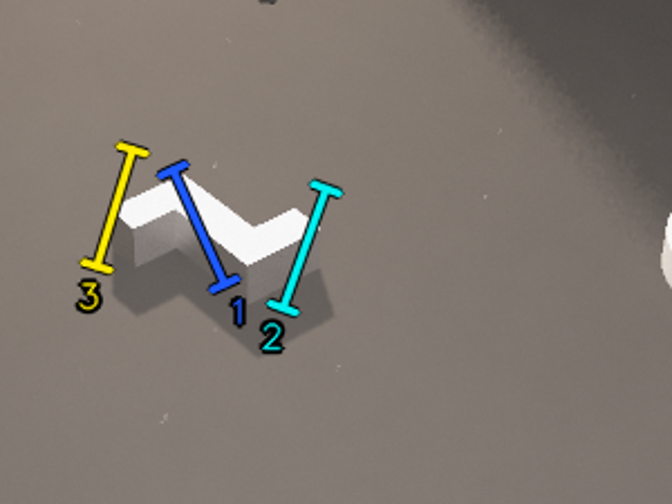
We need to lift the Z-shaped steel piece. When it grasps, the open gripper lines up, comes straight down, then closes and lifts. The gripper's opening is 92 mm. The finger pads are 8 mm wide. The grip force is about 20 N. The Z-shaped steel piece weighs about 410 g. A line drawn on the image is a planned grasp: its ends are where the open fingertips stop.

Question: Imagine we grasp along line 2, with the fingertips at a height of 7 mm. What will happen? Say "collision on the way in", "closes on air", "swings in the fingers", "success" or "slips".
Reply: slips
